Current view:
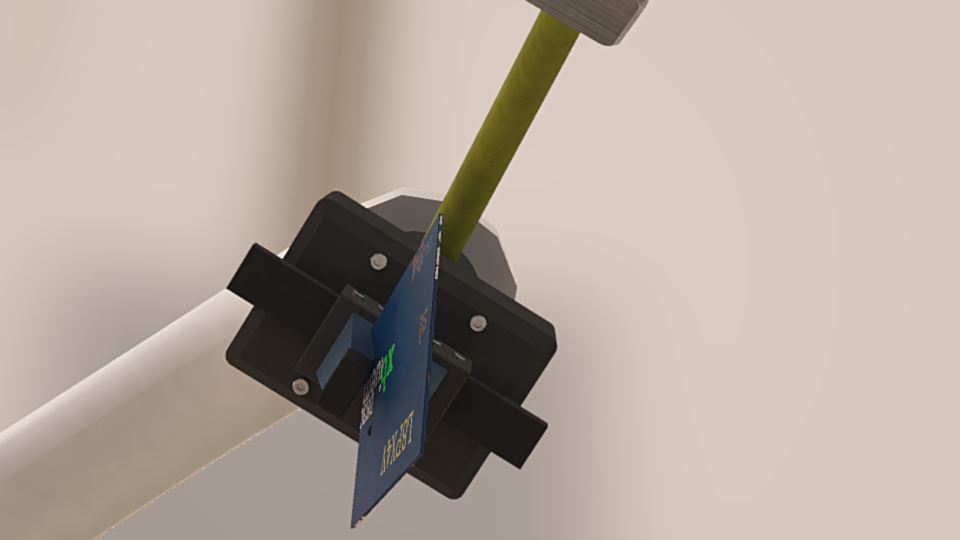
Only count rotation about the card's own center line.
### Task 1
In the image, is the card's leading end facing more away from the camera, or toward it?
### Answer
Toward
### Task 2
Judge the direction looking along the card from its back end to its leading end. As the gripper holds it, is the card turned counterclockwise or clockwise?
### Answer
Clockwise
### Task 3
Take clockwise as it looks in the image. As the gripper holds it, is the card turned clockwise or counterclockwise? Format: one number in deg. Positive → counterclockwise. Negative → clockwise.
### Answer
25
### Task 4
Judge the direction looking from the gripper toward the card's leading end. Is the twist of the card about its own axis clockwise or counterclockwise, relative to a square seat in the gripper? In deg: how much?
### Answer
Clockwise, 25°
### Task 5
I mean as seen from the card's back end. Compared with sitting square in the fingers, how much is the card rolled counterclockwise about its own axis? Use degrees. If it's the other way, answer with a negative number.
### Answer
-25
